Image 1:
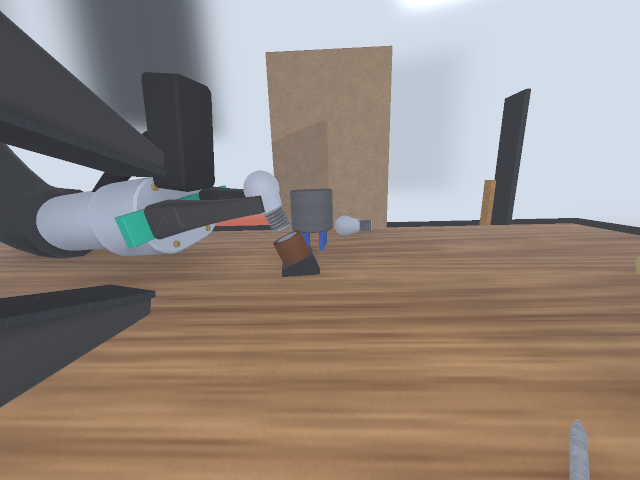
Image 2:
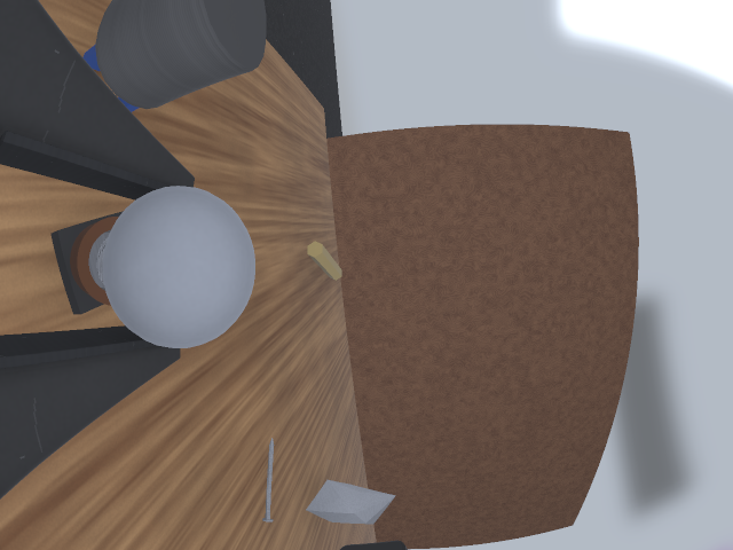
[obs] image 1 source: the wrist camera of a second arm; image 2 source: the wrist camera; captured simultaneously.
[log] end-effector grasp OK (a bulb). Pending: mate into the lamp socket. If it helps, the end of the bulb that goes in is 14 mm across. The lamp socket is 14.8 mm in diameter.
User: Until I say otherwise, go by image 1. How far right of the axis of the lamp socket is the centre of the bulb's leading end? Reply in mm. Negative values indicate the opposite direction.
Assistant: -0.1
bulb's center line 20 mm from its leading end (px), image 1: [267, 201]
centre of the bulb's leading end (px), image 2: [124, 261]
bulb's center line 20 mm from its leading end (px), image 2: [156, 265]
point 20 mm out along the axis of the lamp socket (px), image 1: [273, 210]
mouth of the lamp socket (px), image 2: [117, 261]
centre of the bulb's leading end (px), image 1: [281, 228]
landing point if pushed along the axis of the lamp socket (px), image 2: [117, 261]
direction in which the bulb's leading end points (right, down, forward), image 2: [-0.86, -0.06, 0.50]
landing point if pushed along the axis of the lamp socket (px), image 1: [286, 237]
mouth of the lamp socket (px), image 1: [286, 237]
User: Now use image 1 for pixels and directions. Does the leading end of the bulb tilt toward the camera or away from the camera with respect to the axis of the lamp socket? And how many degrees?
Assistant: 0 degrees
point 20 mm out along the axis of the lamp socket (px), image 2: [144, 263]
